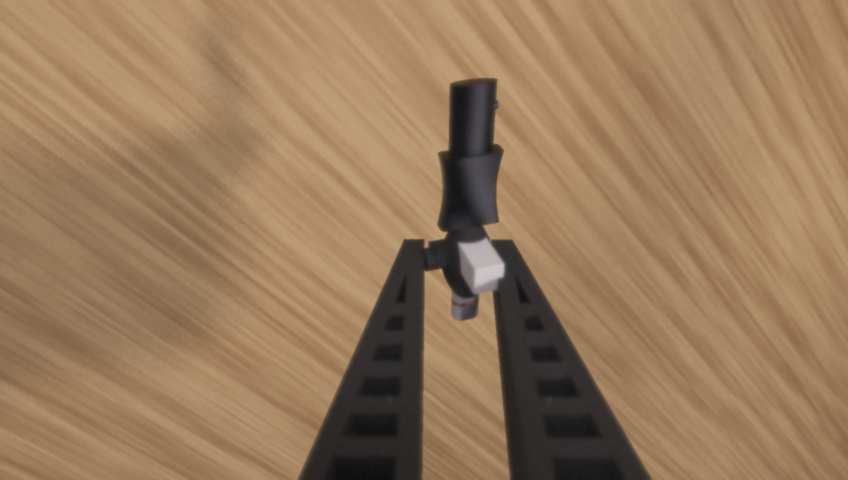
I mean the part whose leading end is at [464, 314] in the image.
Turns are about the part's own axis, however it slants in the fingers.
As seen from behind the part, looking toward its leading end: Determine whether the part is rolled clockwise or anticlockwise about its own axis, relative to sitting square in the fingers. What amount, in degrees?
Anticlockwise, 18 degrees

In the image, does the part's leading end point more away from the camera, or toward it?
Away
